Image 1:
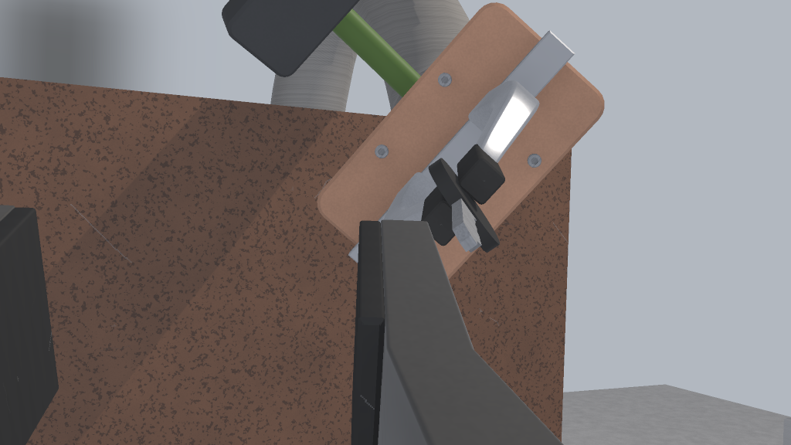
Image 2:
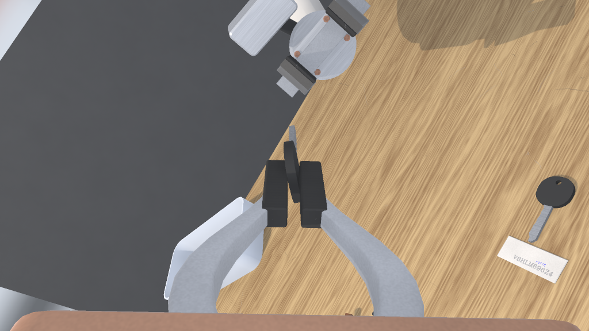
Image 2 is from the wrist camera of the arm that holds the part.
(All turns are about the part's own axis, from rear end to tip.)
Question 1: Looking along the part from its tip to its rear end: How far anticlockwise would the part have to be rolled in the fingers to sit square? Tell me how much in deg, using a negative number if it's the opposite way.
13
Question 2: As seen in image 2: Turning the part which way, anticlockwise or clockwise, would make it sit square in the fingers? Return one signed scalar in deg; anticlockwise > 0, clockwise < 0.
-13
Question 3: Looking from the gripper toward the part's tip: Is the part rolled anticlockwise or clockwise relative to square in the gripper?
Anticlockwise
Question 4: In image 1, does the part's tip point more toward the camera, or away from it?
Toward
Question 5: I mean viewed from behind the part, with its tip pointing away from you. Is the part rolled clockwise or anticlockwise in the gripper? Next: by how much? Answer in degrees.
Anticlockwise, 13°
